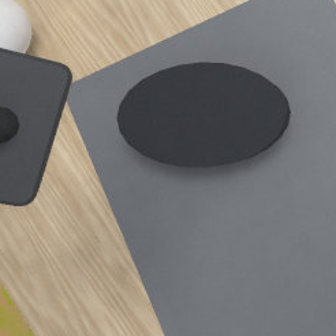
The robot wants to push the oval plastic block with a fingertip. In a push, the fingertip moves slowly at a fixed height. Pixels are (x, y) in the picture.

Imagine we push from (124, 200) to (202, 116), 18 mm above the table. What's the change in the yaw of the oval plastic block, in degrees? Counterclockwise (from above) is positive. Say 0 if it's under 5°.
0
